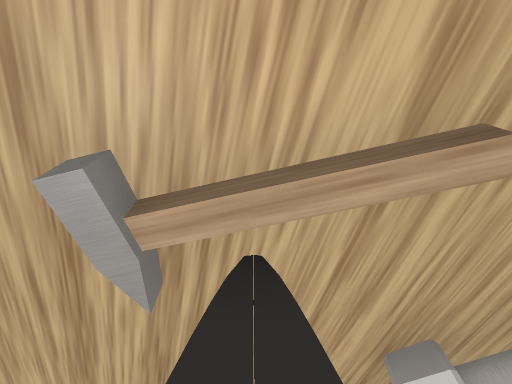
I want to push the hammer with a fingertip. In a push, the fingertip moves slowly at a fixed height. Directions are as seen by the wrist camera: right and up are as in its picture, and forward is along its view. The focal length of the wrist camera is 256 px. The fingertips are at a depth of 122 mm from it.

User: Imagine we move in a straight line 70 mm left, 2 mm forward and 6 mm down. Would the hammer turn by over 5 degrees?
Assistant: Yes.

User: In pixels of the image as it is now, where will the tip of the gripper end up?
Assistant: (108, 270)

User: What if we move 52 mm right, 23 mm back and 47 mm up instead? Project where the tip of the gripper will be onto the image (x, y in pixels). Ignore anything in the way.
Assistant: (386, 154)
